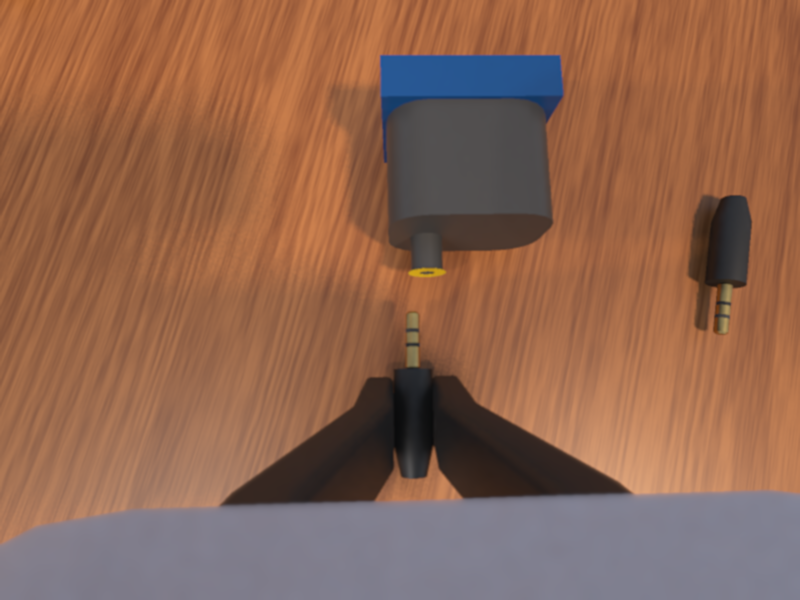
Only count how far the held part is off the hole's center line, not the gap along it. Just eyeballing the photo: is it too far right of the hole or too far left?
It's too far left.
